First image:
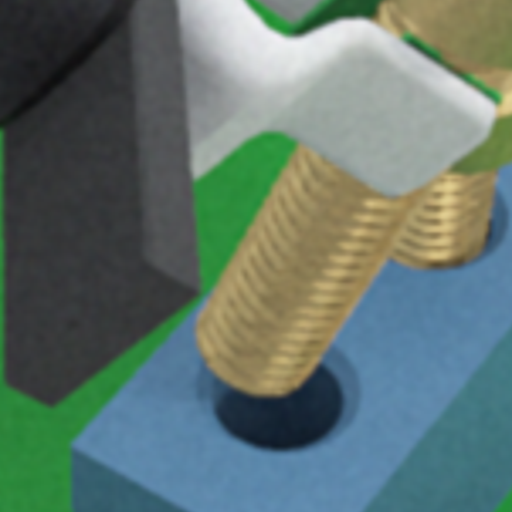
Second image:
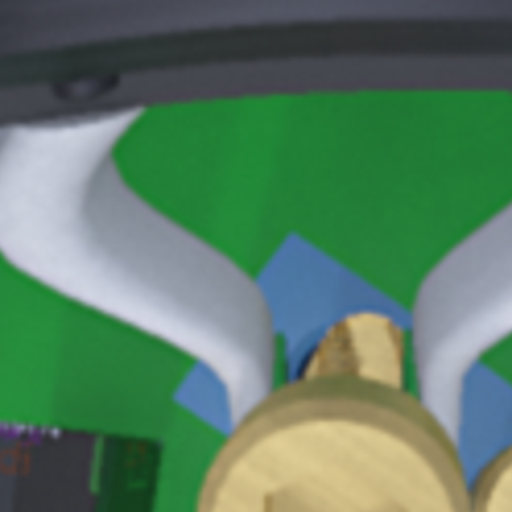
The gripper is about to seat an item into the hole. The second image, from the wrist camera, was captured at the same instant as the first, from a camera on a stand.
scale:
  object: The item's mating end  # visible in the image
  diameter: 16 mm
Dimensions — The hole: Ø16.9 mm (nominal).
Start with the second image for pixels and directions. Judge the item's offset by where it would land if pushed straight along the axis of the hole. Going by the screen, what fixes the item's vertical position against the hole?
Bring it lower
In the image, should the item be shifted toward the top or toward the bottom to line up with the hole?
Toward the bottom
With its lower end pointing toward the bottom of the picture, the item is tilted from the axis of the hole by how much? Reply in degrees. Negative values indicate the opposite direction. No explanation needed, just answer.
-18
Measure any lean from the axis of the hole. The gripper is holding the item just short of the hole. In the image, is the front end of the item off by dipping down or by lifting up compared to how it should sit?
up
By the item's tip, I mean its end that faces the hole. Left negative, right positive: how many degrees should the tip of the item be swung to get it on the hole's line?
-3°
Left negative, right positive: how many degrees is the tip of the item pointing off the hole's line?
3°
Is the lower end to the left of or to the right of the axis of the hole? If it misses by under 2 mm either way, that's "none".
right
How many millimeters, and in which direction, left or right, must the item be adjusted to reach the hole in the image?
3 mm, left
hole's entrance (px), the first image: [278, 389]
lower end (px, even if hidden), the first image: [252, 348]
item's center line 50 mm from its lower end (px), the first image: [417, 84]
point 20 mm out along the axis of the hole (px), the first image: [288, 284]
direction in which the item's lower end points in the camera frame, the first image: [-0.26, 0.53, 0.81]
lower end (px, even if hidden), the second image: [365, 360]
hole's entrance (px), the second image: [344, 382]
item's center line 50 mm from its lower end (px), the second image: [349, 448]
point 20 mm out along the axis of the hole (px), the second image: [343, 371]
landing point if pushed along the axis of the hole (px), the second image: [365, 362]
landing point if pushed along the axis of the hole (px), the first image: [250, 368]
